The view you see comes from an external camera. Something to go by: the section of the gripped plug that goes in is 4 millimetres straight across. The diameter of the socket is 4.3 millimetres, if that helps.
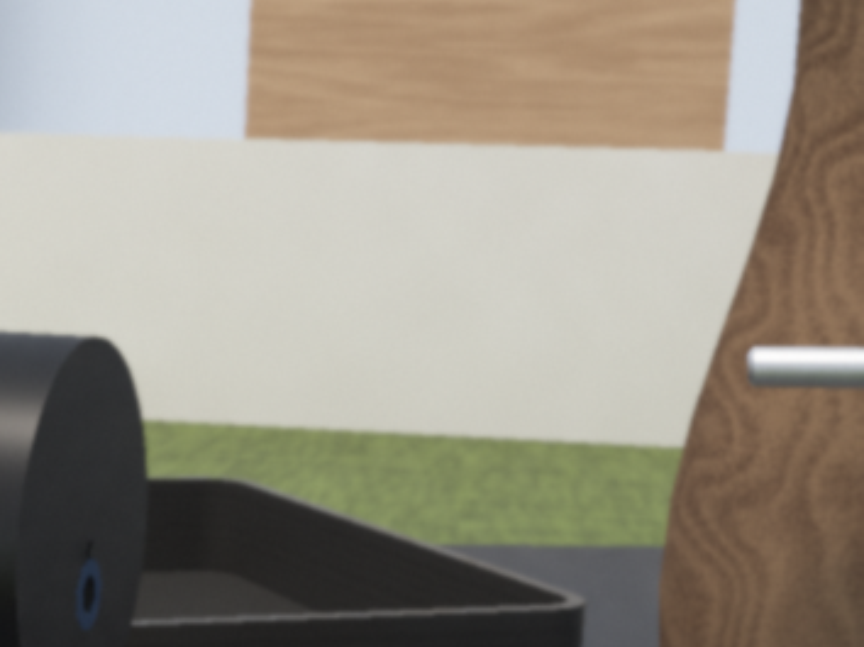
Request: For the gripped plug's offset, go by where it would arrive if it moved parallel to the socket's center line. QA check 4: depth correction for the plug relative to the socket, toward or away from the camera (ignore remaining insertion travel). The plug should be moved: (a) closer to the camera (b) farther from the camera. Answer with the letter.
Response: b
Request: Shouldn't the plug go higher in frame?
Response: No
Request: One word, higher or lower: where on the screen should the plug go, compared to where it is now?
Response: lower
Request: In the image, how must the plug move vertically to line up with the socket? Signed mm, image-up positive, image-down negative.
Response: -28.4 mm
